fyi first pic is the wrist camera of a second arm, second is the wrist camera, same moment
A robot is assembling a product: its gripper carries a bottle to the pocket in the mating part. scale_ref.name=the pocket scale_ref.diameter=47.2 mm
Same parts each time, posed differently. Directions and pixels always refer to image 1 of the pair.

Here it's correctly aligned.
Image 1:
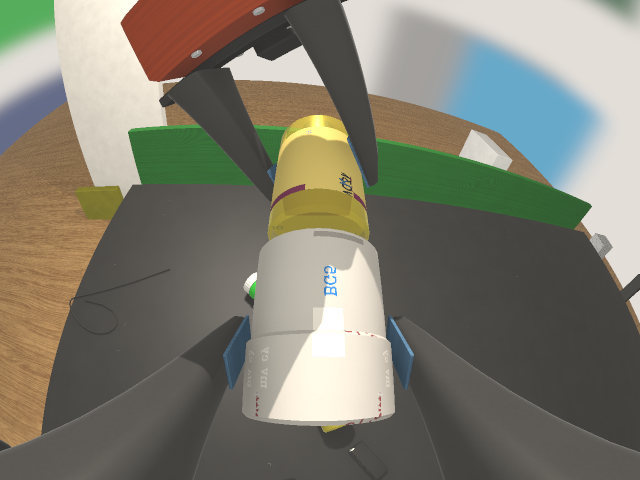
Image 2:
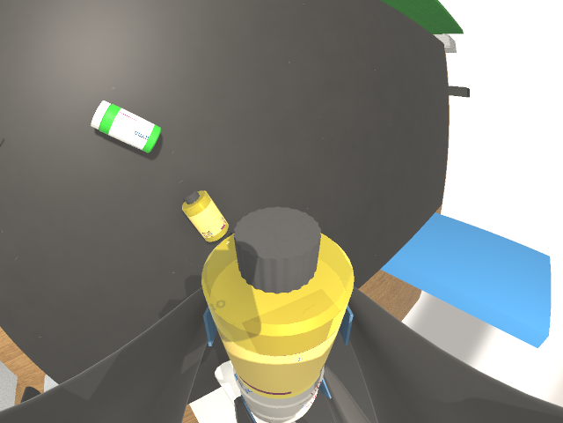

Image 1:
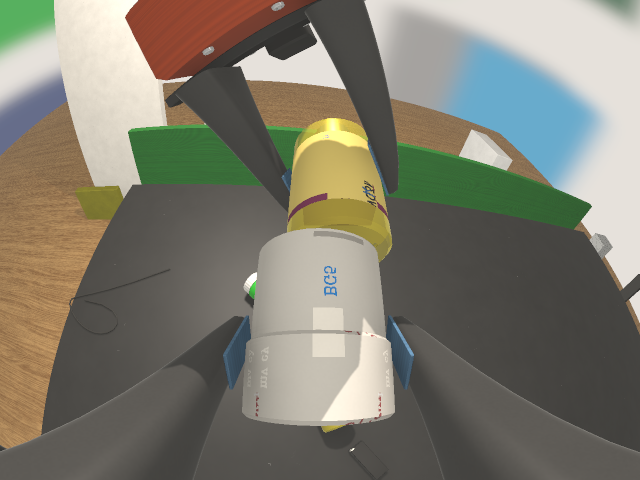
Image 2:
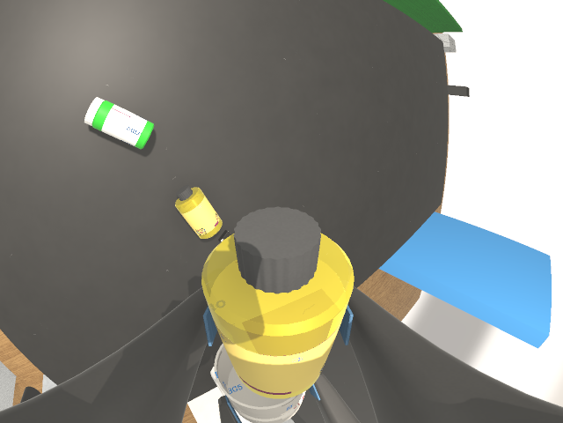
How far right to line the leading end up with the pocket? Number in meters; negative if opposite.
-0.0088
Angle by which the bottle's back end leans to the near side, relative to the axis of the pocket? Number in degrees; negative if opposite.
0.0
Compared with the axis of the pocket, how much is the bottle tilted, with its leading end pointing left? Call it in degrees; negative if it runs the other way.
0.0
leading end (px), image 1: (339, 253)

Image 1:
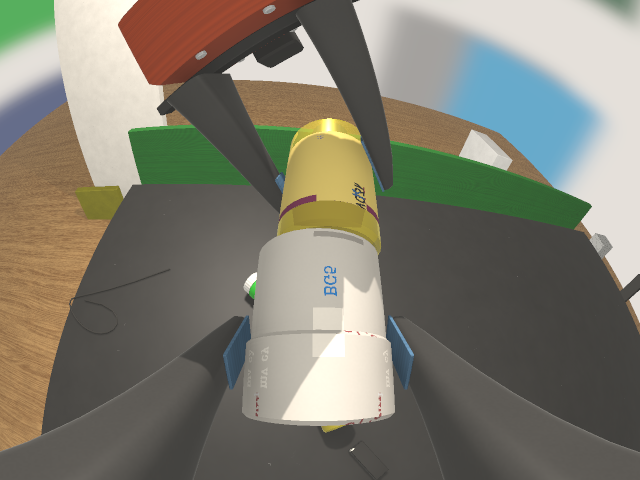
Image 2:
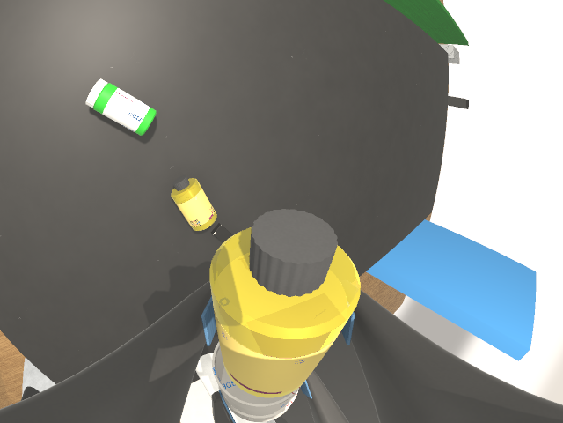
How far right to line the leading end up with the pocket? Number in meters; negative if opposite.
-0.0042
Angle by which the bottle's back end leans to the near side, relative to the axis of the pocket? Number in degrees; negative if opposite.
1.0
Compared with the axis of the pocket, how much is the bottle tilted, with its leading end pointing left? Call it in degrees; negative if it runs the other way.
2.0
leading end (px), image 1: (328, 253)

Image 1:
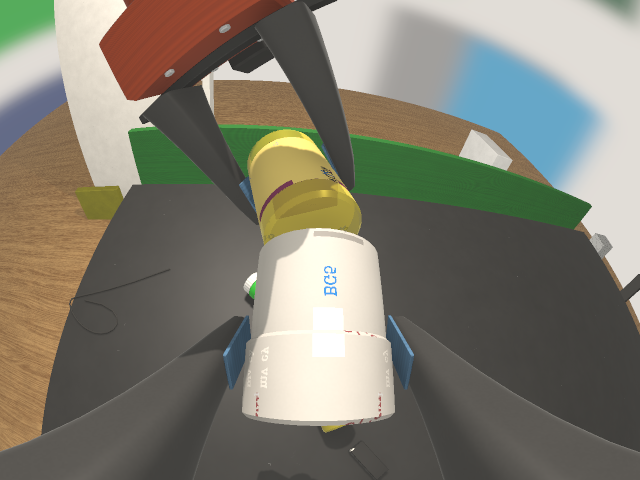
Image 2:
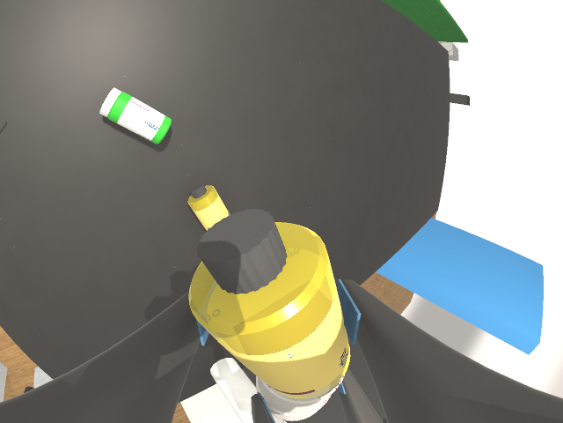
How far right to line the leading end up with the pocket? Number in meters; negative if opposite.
0.0012
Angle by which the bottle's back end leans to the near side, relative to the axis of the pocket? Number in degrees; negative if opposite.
-11.4
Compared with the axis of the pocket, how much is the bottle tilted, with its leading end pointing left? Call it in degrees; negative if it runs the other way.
-17.6
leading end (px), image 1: (315, 236)

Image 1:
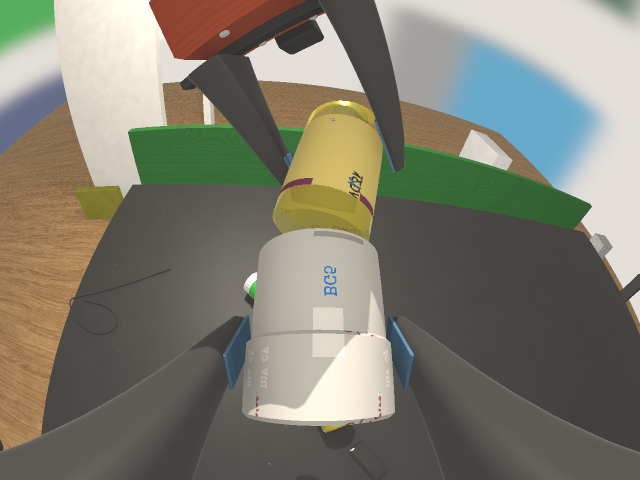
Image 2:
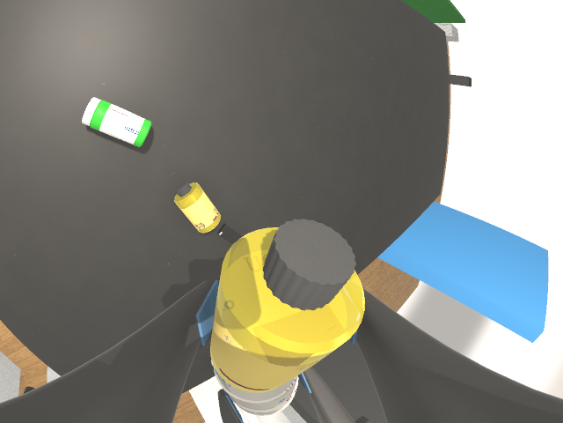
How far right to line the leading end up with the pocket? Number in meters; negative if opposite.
-0.0003
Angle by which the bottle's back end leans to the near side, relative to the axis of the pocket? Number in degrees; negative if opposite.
9.3
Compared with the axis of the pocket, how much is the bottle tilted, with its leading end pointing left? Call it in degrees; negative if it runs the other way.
13.5
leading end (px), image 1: (319, 233)
